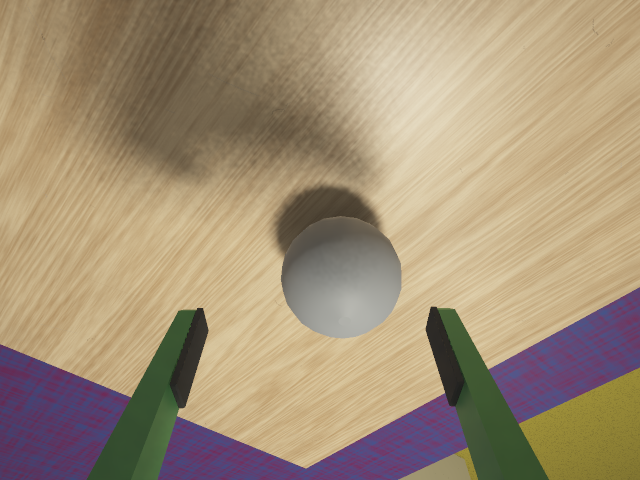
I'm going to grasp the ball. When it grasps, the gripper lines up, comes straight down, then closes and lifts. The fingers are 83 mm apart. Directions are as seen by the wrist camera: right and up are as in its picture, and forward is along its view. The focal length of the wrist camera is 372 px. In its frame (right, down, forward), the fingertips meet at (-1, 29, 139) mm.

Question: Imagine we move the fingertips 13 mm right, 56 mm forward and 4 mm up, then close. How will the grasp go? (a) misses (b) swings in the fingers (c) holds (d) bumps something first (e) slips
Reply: c
